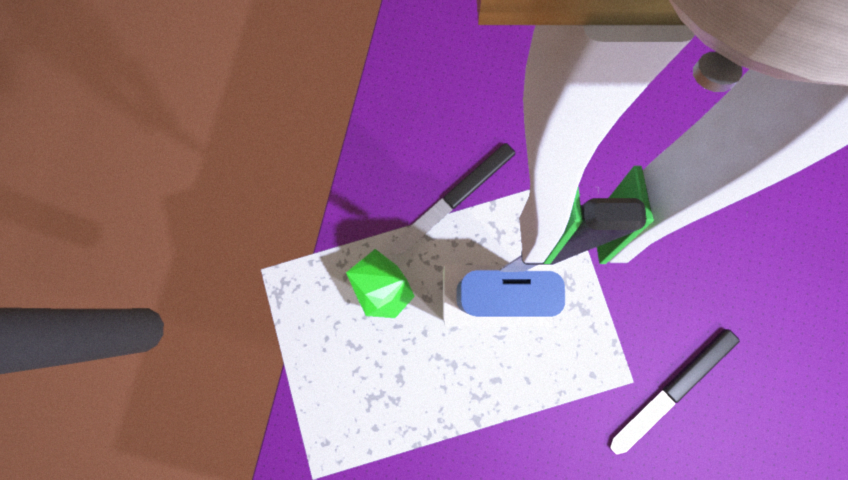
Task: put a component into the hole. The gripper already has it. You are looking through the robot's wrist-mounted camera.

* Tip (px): (510, 271)
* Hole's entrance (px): (516, 281)
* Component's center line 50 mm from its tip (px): (527, 261)
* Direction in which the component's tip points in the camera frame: [0.01, 0.16, 0.99]
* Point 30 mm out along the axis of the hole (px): (526, 279)

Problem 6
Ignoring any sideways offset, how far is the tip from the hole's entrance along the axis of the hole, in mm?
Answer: Can't tell exactly when looking along the axis: about 0 to 29 mm. A side view would help.
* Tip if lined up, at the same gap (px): (518, 281)
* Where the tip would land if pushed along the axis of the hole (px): (508, 272)

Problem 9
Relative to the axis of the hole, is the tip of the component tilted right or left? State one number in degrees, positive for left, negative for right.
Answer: 1.1

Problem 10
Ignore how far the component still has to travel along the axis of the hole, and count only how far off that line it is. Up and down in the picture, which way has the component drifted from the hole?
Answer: Up

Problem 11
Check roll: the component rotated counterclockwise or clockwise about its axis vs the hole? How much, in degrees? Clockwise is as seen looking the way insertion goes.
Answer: 0.0°

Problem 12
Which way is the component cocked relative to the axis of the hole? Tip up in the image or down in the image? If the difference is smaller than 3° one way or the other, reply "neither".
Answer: neither

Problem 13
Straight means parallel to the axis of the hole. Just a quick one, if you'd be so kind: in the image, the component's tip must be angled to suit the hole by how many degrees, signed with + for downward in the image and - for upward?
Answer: -1.7°
